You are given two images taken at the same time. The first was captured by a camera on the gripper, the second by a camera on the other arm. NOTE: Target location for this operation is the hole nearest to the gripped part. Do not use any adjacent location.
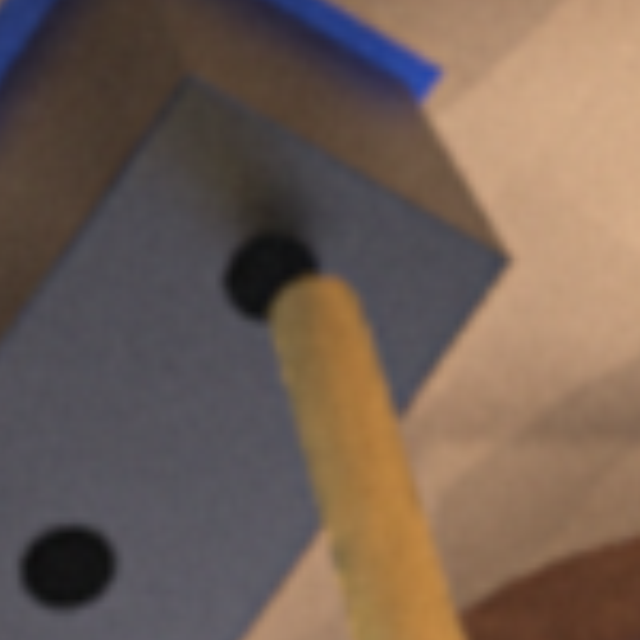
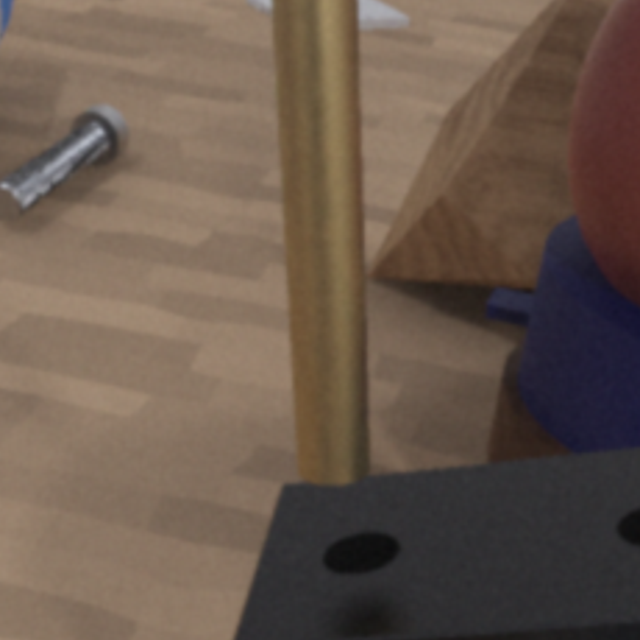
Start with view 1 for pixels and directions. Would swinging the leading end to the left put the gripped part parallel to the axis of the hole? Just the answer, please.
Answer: yes
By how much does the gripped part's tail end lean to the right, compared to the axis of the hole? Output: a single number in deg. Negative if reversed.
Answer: -4
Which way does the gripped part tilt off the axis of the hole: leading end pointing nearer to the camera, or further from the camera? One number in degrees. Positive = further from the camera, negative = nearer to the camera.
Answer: -7
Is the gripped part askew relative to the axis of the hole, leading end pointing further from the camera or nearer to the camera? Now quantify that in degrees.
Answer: 7 deg nearer
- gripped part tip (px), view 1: (316, 316)
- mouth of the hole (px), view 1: (271, 278)
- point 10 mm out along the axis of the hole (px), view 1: (300, 346)
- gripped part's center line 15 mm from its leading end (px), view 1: (358, 462)
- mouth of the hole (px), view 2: (361, 553)
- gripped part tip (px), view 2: (333, 469)
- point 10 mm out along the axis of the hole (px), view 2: (337, 432)
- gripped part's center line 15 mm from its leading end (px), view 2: (325, 263)
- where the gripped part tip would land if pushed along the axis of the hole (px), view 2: (349, 546)
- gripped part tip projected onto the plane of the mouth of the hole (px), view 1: (297, 272)
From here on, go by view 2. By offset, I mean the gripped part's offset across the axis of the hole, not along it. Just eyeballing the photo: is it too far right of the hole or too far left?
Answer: It's too far left.
